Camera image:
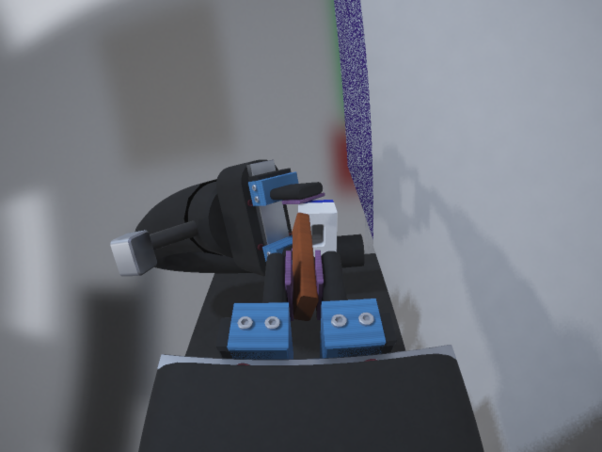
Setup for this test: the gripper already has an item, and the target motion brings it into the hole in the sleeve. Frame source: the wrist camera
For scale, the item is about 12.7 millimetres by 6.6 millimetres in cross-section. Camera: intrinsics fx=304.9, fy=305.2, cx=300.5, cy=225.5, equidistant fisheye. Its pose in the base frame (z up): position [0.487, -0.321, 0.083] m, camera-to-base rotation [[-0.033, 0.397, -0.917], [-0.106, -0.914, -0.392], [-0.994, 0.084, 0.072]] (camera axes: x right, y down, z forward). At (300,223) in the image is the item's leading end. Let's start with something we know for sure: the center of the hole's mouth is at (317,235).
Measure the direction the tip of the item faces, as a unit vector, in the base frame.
[-0.99, 0.13, 0.05]
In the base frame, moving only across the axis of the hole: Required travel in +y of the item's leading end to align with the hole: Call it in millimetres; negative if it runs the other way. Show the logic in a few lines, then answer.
Move right ≈ 8.8 mm, along [-0.04, -0.01, -1.00]
Move away from the camera ≈ 13.4 mm, along [0.00, -1.00, 0.01]
y: 8.8 × -0.01 + 13.4 × -1.0 = -13.5 mm
Answer: -13.5
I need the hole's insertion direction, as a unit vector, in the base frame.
[-1.00, 0.00, 0.04]
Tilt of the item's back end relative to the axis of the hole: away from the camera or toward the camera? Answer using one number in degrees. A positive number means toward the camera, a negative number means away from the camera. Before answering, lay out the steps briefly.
Tip at (300,223)
50 mm back along its center line: (304,287)
If it were straight, that would be at (302,274)
The difference has a component of 13.9 px away from the camera
At about 2.17 px/mm, that's 13.9 / 2.17 = 6.4 mm
Its back end leans asin(6.4 / 50) = 7° that way, so its tip points toward the camera
Answer: -7
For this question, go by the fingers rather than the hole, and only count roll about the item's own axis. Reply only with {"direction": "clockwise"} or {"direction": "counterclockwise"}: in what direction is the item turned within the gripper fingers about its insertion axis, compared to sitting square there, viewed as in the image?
{"direction": "clockwise"}
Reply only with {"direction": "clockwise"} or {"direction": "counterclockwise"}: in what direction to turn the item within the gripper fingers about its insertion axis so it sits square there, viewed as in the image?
{"direction": "counterclockwise"}
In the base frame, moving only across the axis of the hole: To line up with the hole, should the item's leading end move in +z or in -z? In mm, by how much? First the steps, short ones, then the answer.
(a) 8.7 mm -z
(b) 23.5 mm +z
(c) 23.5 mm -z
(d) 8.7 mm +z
Move right ≈ 8.8 mm, along [-0.04, -0.01, -1.00]
Move away from the camera ≈ 13.4 mm, along [0.00, -1.00, 0.01]
z: 8.8 × -1.0 + 13.4 × 0.01 = -8.7 mm
Answer: a
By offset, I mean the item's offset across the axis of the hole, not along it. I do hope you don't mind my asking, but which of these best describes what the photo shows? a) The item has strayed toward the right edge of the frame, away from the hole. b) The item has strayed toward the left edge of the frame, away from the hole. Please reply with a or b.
b
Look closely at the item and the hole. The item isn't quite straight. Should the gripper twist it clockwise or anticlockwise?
anticlockwise
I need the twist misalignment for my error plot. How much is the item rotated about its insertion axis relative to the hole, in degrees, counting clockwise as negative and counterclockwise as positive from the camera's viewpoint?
-16°
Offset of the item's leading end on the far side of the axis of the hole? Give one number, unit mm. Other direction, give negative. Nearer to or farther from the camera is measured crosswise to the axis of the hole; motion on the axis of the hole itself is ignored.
-13.4
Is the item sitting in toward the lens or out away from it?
in
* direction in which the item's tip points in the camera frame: [-0.03, -0.51, 0.86]
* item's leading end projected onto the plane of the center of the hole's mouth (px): (300,215)
